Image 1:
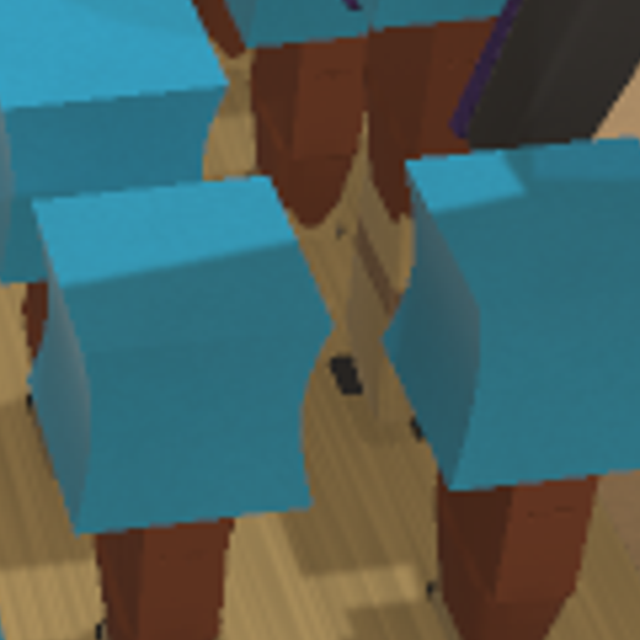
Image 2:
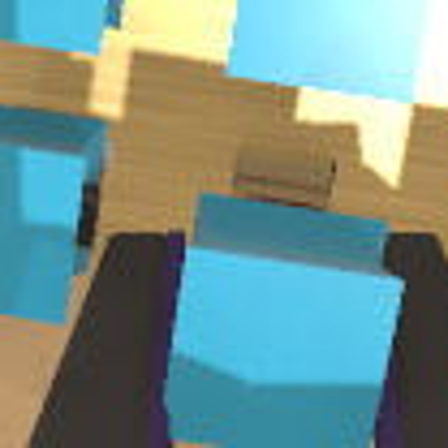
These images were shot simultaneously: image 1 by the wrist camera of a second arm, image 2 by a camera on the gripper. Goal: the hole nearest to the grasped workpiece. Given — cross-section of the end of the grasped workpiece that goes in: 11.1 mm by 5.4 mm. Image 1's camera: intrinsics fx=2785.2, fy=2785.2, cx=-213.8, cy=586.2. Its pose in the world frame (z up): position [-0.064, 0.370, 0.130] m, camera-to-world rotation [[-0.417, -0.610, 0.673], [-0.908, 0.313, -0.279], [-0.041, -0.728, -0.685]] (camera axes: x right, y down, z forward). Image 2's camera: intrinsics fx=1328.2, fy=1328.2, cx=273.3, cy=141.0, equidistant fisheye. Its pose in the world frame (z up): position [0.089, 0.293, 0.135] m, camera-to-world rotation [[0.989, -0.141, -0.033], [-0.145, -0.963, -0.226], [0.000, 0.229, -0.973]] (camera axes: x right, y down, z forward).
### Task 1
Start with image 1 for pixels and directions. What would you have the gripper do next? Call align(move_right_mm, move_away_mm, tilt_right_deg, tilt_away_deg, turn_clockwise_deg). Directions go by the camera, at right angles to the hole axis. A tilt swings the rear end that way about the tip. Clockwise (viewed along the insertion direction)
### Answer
align(-0.3, 0.3, 0, 0, 0)
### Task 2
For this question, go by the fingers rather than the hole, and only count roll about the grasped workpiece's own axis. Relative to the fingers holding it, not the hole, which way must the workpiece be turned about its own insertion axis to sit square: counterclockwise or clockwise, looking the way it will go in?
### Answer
Counterclockwise
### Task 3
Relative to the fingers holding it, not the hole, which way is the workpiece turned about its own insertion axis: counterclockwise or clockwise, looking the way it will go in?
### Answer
Clockwise
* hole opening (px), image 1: (382,396)
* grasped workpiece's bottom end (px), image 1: (385,398)
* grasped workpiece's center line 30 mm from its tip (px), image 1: (429,99)
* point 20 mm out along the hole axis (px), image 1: (408,203)
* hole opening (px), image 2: (283,172)
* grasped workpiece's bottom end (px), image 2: (280,174)
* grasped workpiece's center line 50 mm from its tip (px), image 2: (278,322)
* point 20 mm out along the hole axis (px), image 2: (285,219)
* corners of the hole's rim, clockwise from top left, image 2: (238,139), (337,154), (328,206), (230,190)
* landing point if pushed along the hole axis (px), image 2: (280,173)
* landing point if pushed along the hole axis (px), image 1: (385,399)
